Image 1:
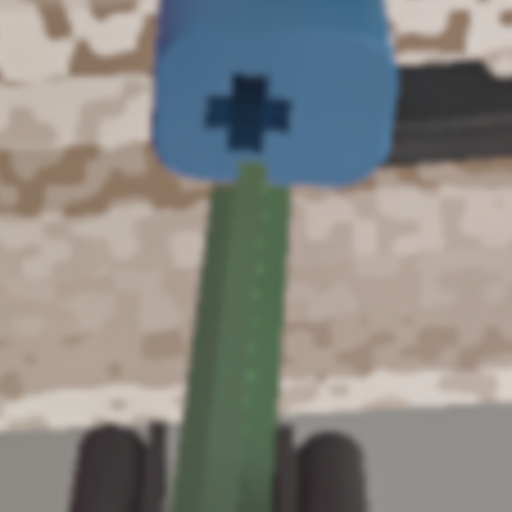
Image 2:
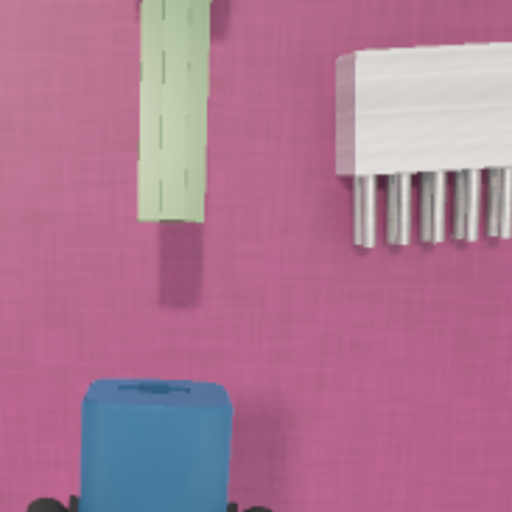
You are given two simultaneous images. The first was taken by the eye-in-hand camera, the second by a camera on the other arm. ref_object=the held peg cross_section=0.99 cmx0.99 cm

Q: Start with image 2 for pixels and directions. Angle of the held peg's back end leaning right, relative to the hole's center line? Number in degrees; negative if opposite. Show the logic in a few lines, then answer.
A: Tip at (170, 221)
30 mm back along its center line: (175, 6)
If it were straight, that would be at (180, 3)
The difference has a component of 4.6 px left
At about 6.91 px/mm, that's 4.6 / 6.91 = 0.7 mm
Its back end leans asin(0.7 / 30) = 1° that way, so its tip points right
So: -1
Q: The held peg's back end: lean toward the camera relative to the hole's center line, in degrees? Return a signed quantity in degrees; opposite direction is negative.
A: -3
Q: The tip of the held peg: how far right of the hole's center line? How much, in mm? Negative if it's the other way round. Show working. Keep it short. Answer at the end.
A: Tip at (170, 221), hole at (154, 388)
Gap along the axis ≈ 25.0 mm
Pushed straight in, it lands at (163, 388)
Its miss has a component of 8.9 px right
Scale that way ≈ 6.37 px/mm
Offset = 8.9 / 6.37 = 1.4 mm
So: 1.4
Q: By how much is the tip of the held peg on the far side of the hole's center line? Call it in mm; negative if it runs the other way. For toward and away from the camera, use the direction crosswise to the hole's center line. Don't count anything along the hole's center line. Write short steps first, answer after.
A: Image 2: tip at (170, 221), hole at (154, 388)
Image 1: tip at (251, 197), hole at (247, 113)
Let g be the gap along the axis, d the offset away from image 2's camera, and s the offset to the right in image 2
s ≈ 1.4 mm
In image 2 it looks 24.8 mm out along the axis: 0.99 g + 0.13 d = 24.8
In image 1 it looks 0.3 mm across the axis (right is positive): -1.0 d + 0.1 s = 0.3
Solving: g = 25.1 mm, d = -0.2 mm
So: -0.2
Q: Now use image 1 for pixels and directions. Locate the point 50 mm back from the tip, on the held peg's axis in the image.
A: (227, 447)
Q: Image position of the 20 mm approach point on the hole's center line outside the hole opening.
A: (249, 187)
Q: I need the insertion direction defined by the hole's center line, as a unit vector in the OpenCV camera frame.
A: [0.04, -0.62, 0.78]
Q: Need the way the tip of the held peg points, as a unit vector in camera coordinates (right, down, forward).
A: [0.10, -0.63, 0.77]
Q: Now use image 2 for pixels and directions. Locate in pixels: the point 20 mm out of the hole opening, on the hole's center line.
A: (159, 256)
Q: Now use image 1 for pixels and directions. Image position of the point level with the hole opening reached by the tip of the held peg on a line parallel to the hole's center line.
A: (249, 104)
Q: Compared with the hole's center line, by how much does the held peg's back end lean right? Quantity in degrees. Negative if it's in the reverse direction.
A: -3
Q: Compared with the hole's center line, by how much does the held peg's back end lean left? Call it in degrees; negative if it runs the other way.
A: 3
